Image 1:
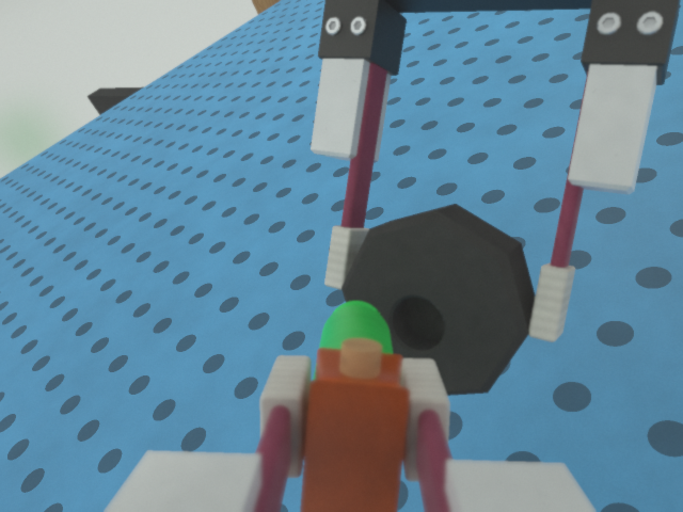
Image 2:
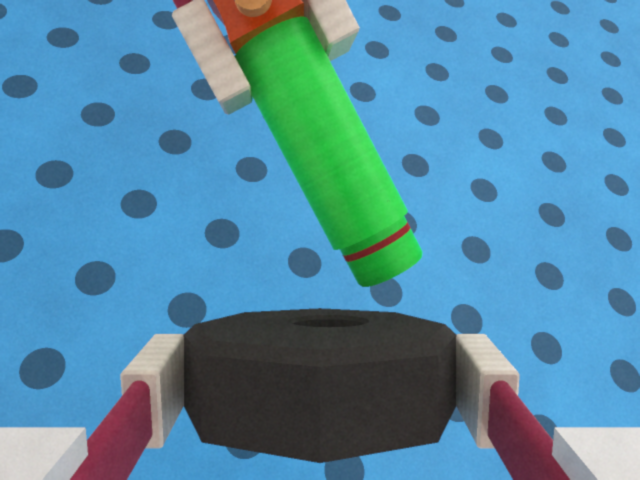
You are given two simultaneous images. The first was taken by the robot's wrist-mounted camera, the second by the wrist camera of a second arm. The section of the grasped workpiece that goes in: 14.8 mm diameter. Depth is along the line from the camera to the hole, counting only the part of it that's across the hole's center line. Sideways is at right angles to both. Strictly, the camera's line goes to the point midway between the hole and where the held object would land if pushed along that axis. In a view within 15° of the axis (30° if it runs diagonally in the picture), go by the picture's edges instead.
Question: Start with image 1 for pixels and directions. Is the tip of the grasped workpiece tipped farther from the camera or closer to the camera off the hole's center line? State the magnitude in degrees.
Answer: 25 deg farther

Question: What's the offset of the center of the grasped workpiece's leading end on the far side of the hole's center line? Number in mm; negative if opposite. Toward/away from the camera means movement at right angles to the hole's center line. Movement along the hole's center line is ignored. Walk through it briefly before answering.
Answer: Image 1: tip at (356, 327), hole at (416, 324)
Image 2: tip at (391, 269), hole at (328, 320)
Let g be the gap along the axis, d the offset away from image 1's camera, and s the offset downward in image 1
s ≈ -9.0 mm
In image 1 it looks 12.7 mm out along the axis: 0.51 g + 0.86 d + 0.05 s = 12.7
In image 2 it looks 10.3 mm out along the axis: 0.99 g + 0.11 d + 0.1 s = 10.3
Solving: g = 10.3 mm, d = 9.2 mm
Answer: 9.2

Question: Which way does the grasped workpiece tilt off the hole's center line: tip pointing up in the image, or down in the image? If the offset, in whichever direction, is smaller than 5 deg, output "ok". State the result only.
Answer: Up
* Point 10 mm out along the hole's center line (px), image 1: (401, 337)
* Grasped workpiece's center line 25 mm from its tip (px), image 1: (355, 361)
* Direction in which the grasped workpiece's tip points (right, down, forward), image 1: [0.03, -0.18, 0.98]
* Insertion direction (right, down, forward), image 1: [0.51, -0.22, 0.84]
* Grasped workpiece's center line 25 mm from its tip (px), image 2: (334, 161)
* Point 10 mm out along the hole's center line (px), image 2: (328, 271)
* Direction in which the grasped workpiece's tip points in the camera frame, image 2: [0.47, 0.88, 0.10]
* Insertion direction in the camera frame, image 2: [0.00, 1.00, 0.00]
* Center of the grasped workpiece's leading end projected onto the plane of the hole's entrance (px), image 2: (391, 320)
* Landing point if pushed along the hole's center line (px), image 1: (373, 315)
